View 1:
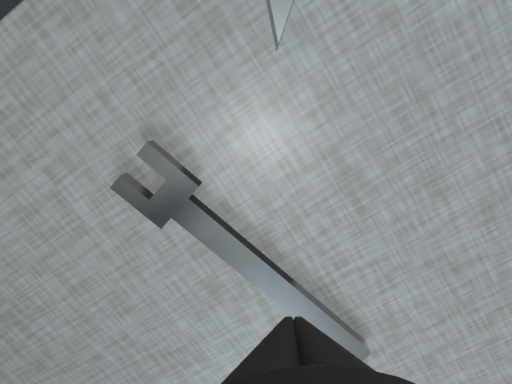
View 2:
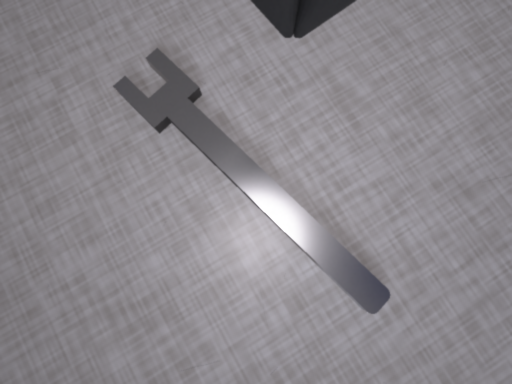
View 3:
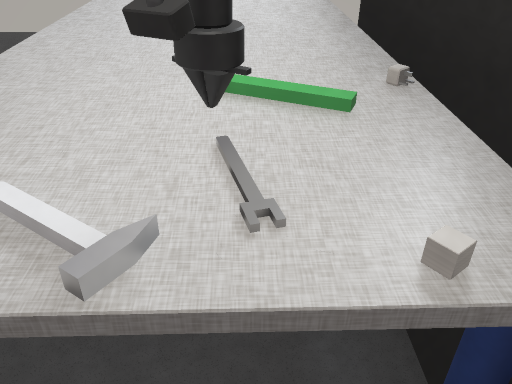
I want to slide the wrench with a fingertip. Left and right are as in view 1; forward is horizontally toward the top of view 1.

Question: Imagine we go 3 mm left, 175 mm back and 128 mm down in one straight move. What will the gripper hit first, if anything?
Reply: The table
